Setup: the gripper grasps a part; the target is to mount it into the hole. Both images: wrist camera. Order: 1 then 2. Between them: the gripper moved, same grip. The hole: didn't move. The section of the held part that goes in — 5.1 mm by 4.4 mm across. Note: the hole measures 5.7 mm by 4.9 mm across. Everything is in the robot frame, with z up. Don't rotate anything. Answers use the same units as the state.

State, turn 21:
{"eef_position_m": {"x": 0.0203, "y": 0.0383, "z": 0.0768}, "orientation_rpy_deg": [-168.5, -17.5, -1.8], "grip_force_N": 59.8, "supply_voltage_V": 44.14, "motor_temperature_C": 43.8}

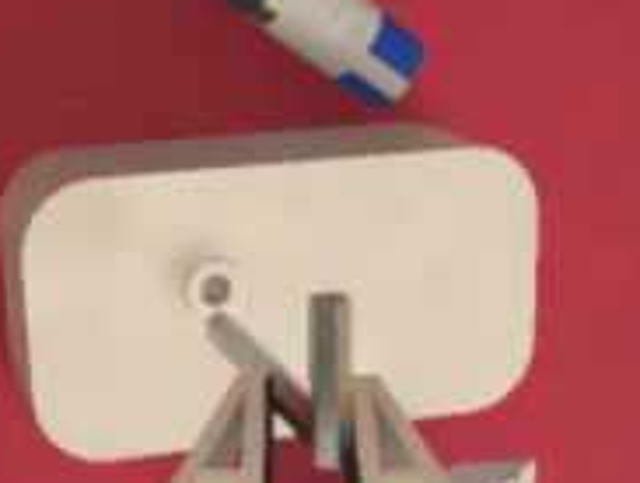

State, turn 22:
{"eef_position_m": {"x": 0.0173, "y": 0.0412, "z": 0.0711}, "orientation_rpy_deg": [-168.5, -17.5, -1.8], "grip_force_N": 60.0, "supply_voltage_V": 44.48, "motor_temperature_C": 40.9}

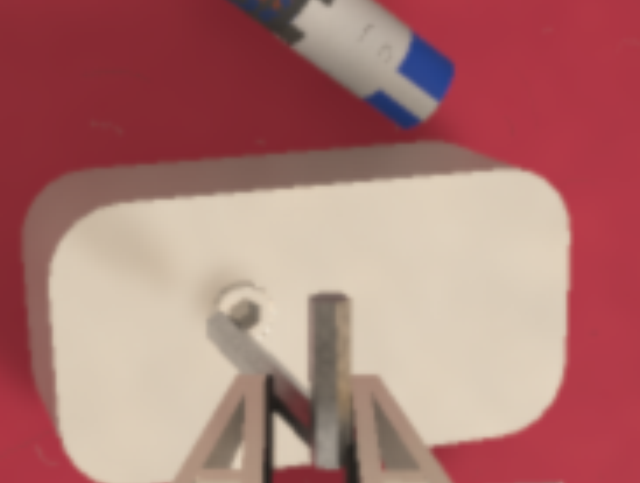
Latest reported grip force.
60.0 N
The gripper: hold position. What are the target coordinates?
{"x": 0.0173, "y": 0.0412, "z": 0.0711}
